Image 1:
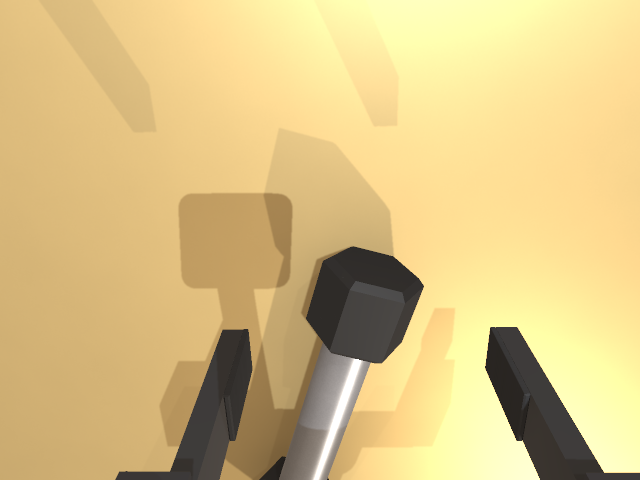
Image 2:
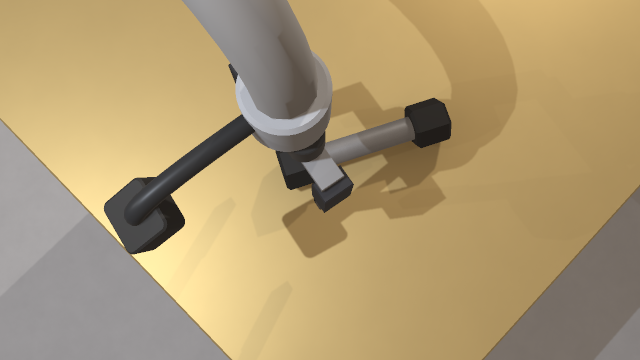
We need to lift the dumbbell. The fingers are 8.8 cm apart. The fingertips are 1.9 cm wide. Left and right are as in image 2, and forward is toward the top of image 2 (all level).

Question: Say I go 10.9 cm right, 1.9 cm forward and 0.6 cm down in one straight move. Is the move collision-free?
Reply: Yes.
